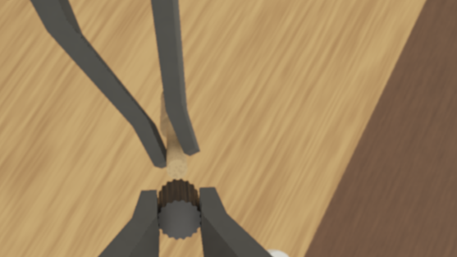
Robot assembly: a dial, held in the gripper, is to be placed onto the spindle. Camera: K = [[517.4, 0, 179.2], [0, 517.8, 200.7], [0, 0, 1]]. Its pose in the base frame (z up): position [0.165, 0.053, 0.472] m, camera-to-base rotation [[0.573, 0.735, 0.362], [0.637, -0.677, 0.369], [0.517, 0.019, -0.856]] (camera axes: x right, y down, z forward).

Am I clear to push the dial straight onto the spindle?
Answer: Yes. It's lined up and straight, so push it straight on.

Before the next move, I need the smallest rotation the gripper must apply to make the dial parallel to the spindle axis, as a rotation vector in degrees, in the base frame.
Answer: [0, 0, 0]

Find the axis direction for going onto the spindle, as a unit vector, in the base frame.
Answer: [0.00, 0.61, -0.79]

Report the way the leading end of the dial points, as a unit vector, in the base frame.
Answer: [0.00, 0.61, -0.79]

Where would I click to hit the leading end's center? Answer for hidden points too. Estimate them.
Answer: (178, 197)

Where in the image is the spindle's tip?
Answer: (177, 169)

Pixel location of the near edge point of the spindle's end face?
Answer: (176, 159)

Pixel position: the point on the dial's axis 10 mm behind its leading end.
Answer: (178, 209)

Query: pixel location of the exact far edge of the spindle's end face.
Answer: (177, 179)

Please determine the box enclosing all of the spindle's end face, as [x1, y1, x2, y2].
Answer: [166, 159, 187, 179]

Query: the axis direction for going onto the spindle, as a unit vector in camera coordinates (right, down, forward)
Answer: [-0.02, -0.43, 0.90]

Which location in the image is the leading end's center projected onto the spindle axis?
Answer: (178, 197)

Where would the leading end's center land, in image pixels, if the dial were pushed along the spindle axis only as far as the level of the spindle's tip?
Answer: (177, 169)
